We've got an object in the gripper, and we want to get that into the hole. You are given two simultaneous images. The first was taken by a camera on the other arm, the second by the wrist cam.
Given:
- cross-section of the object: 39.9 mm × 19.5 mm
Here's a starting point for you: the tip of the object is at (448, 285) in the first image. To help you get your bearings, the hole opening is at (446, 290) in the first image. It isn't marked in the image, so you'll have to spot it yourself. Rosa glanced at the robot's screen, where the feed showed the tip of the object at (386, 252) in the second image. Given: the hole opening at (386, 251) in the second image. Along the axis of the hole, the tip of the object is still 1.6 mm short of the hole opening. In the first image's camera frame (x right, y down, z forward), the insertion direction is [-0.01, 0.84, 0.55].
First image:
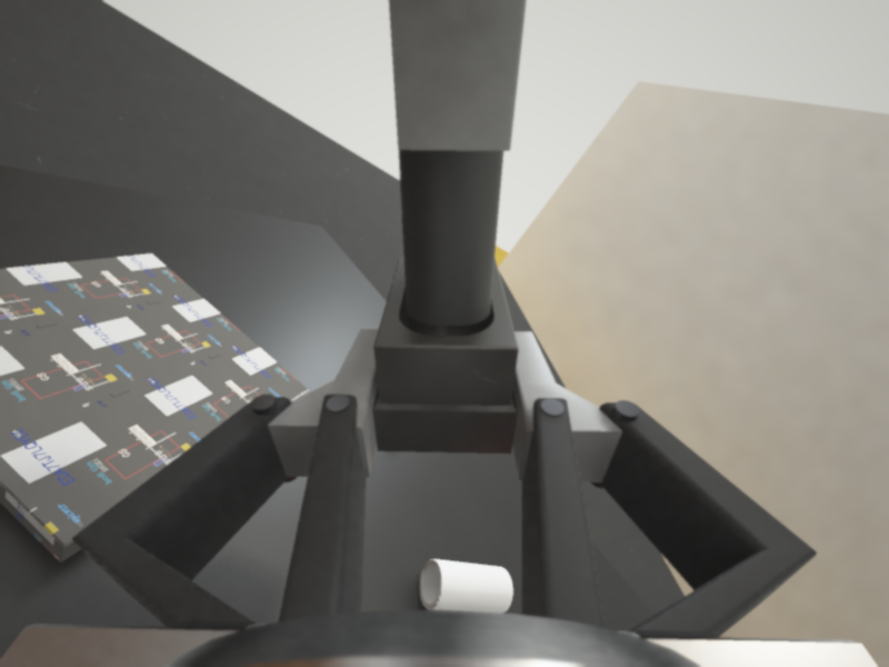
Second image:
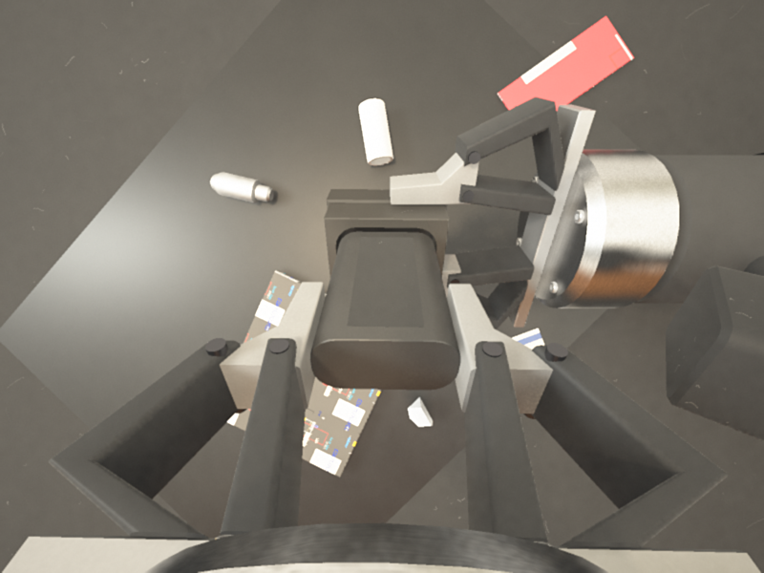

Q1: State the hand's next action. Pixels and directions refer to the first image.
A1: It's lined up and straight, so guide it straight in.
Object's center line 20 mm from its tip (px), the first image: (449, 206)
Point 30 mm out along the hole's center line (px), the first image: (449, 167)
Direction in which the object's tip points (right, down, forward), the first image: [-0.01, 0.83, 0.55]
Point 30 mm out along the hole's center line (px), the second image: (385, 293)
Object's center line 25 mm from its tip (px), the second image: (386, 286)
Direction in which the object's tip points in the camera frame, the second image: [0.02, -0.57, 0.82]
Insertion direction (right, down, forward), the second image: [0.02, -0.57, 0.82]
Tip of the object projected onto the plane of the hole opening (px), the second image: (386, 251)
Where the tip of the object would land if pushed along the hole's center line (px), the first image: (448, 291)
